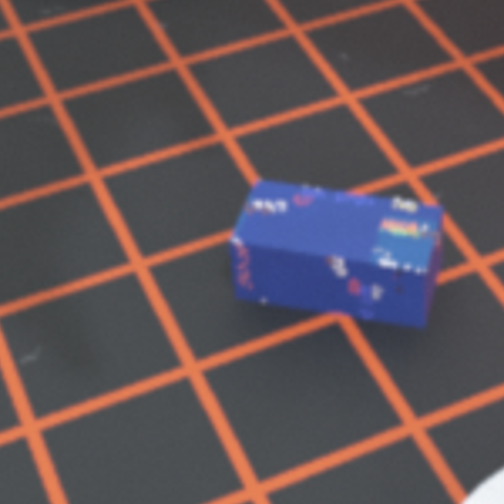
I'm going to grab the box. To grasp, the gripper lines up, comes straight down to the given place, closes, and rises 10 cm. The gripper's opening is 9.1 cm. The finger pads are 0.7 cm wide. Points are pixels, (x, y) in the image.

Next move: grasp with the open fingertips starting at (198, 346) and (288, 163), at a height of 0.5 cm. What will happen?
It's held firmly, and lifts cleanly.
